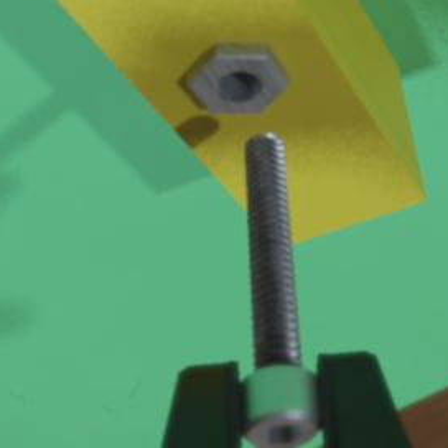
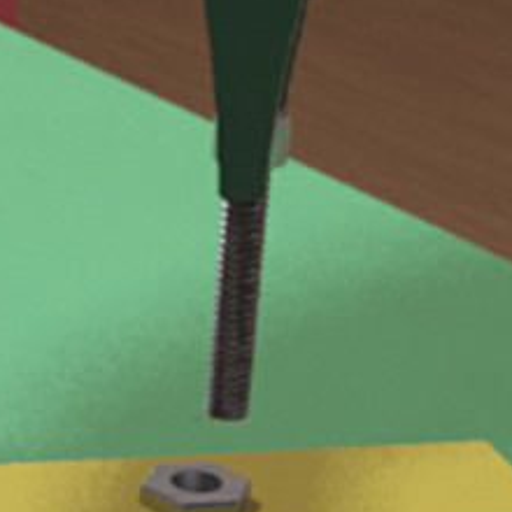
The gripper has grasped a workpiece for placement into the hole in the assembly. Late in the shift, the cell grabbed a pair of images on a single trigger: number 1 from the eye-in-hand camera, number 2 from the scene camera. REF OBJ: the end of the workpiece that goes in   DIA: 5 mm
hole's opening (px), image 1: (238, 87)
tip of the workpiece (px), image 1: (264, 144)
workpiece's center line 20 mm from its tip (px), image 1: (274, 305)
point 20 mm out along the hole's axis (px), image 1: (246, 233)
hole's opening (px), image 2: (196, 481)
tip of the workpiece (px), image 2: (226, 415)
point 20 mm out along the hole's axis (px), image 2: (212, 306)
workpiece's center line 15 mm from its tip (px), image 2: (238, 282)
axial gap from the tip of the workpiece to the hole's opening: 7.0 mm
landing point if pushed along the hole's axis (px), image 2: (220, 474)
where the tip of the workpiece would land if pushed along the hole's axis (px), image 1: (260, 97)

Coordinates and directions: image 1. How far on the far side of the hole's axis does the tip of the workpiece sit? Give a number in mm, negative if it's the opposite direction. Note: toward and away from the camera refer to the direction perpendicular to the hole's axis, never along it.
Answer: 2.4

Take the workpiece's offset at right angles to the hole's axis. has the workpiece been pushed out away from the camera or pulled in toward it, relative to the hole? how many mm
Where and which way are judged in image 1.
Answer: pushed out away from the camera, 2.4 mm

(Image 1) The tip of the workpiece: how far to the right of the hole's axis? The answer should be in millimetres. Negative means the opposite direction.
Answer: 2.7

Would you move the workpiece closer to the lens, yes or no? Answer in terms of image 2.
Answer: Yes

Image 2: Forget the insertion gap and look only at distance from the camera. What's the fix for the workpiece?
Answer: Move it toward the camera.

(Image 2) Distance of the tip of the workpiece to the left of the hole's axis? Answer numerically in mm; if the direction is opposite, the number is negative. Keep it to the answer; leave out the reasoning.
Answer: -2.6
